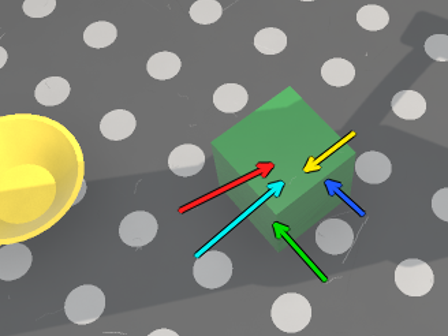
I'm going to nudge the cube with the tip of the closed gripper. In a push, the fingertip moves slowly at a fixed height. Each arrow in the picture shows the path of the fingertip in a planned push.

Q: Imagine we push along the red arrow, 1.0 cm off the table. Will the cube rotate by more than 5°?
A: Yes
